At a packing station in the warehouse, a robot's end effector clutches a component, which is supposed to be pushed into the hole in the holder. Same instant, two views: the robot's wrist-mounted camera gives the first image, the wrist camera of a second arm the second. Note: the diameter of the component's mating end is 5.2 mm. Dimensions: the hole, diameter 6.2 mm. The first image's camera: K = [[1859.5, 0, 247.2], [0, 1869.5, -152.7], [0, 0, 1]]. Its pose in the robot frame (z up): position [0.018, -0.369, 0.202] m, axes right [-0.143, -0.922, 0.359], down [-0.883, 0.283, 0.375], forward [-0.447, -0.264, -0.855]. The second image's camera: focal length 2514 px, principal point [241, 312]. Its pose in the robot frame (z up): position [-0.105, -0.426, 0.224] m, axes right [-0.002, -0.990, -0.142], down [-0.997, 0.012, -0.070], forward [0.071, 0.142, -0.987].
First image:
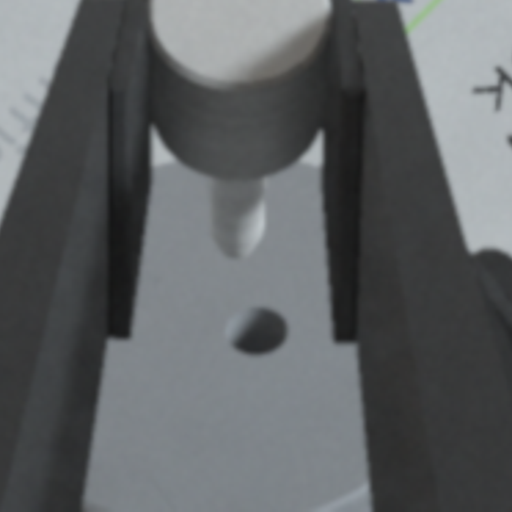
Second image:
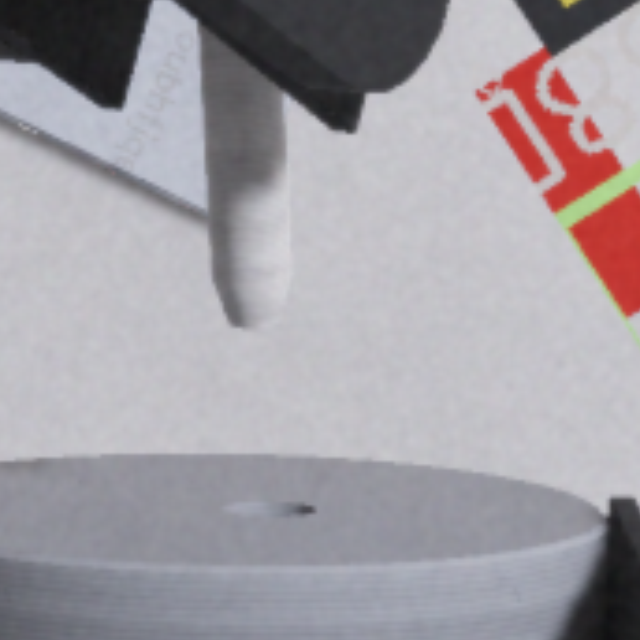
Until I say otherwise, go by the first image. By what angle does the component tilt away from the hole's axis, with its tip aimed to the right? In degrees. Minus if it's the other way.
-3

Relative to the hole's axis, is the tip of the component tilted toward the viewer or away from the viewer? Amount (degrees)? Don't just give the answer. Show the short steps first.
If it were straight, the component would be seen about 45° from end-on
It's seen about 31° from end-on
Its tail end leans 45 - 31 = 14° toward the viewer, so its tip points away from the viewer
Answer: Away, 14°
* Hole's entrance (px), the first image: [257, 331]
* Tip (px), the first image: [235, 243]
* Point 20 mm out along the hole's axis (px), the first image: [246, 181]
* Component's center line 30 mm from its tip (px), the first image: [238, 55]
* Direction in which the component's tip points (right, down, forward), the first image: [-0.01, 0.68, 0.74]
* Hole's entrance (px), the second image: [269, 509]
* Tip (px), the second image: [253, 320]
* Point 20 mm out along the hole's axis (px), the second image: [275, 196]
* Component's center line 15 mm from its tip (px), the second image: [242, 91]
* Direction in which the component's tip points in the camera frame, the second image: [0.05, 0.95, 0.31]
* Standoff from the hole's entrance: 12.0 mm
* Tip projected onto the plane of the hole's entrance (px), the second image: [250, 506]
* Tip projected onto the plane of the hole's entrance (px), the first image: [242, 331]

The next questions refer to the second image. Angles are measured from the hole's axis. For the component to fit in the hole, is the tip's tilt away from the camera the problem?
Yes

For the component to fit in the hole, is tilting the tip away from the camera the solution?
No

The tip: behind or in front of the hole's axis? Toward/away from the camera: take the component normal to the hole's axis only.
Behind

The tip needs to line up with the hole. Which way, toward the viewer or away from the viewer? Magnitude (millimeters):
Toward, 0.7 mm
